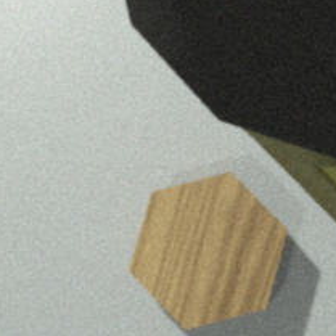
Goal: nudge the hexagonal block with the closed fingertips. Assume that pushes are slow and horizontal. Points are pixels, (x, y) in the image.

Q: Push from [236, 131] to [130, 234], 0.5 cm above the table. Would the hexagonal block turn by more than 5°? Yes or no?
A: Yes
